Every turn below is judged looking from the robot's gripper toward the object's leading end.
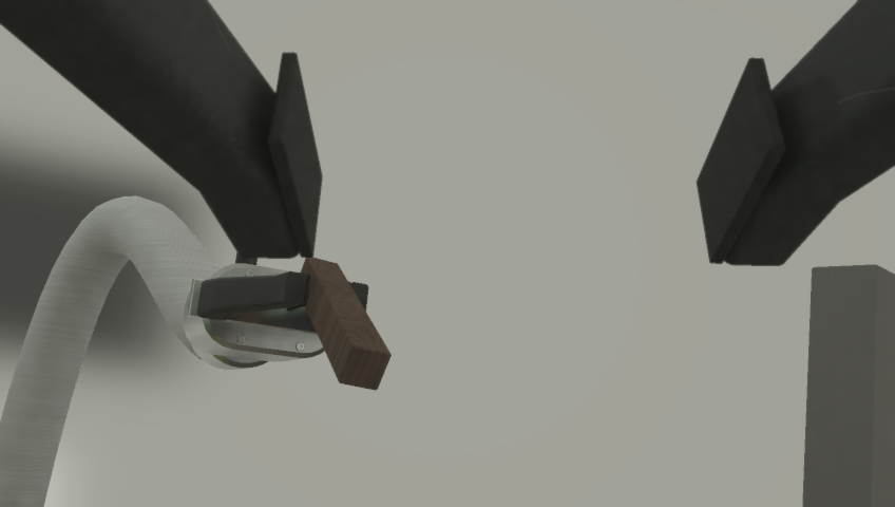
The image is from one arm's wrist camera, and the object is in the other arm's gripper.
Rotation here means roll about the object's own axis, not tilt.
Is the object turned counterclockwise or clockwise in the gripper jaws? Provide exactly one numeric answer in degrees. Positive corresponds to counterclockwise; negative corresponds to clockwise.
4

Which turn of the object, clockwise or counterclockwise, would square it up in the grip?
clockwise
